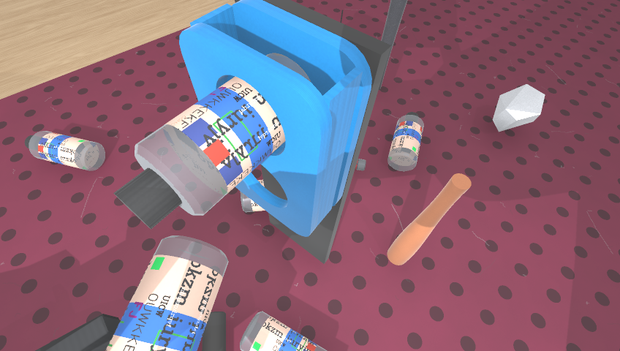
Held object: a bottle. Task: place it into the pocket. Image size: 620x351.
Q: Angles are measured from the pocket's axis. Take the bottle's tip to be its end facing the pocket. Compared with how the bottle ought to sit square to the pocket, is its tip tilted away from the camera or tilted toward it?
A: Away from the camera
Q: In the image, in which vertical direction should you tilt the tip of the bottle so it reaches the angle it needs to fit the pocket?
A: Down
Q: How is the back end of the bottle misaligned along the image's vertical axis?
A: Tilted down
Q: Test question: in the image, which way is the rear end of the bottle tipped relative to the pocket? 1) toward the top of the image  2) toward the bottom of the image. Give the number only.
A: 2
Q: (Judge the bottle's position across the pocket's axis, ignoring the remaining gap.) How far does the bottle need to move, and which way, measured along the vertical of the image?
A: 1.7 mm toward the top
